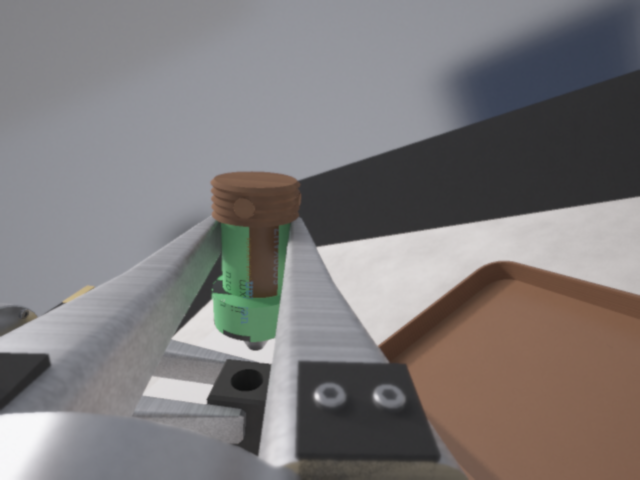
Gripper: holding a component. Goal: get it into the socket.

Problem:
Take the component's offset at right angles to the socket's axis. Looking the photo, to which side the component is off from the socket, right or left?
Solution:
Right

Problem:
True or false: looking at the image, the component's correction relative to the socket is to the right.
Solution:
False

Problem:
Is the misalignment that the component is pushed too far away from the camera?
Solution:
Yes
